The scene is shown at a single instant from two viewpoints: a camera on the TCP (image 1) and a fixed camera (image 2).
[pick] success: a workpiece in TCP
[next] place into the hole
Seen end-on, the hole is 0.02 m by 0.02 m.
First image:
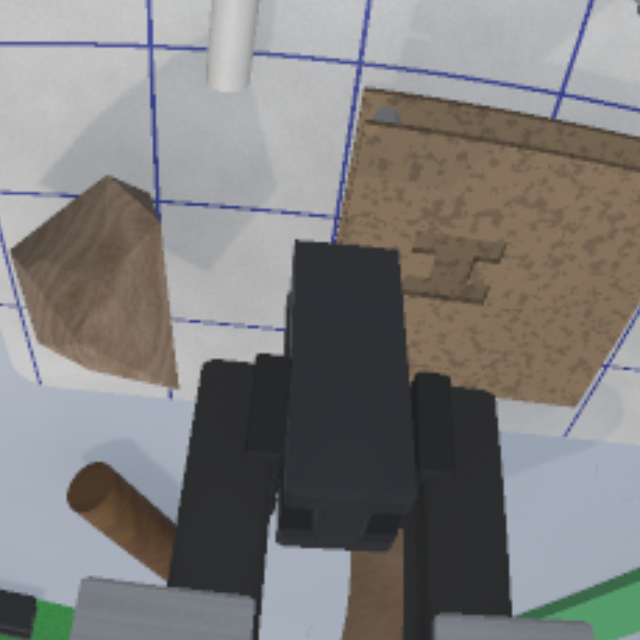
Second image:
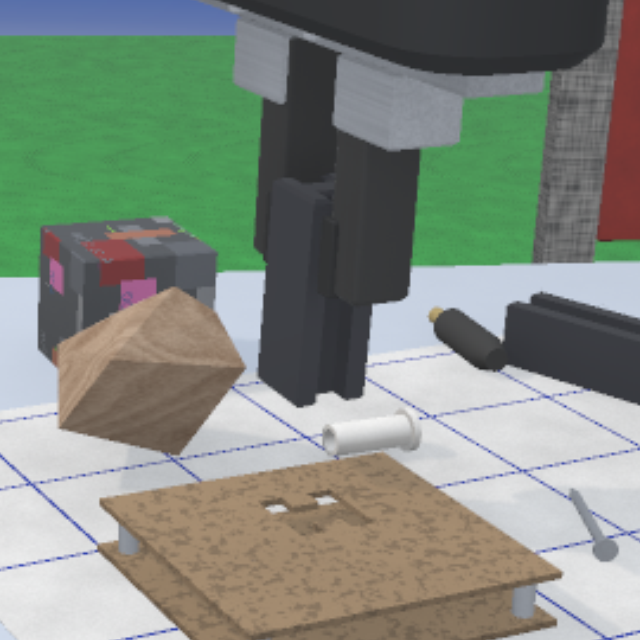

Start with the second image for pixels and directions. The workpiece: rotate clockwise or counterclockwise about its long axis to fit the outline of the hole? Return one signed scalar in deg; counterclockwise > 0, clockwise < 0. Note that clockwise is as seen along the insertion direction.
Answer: 0
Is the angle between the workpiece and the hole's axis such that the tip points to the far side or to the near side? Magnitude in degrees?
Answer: far side, 2 degrees
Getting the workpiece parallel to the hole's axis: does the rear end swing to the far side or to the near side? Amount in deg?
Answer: far side, 2 degrees
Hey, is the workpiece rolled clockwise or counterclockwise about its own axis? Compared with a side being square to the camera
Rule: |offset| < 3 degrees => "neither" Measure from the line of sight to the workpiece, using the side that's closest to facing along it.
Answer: counterclockwise
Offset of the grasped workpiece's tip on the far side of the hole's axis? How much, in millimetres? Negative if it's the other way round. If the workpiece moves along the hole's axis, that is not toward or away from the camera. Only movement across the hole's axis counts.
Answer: 29.3
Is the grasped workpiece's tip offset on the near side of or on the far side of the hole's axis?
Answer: far side
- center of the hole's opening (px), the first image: (452,269)
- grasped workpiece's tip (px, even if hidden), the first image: (339,276)
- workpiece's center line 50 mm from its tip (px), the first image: (342,510)
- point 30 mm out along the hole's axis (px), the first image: (461,376)
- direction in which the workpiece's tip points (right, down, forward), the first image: [0.04, -0.82, 0.57]
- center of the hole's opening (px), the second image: (316,512)
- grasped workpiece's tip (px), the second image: (309,390)
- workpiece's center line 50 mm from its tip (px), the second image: (327,197)
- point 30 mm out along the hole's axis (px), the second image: (324,393)
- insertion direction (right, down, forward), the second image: [-0.03, 0.95, 0.30]
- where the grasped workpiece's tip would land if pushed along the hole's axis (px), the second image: (304,462)
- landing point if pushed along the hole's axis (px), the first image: (341,210)
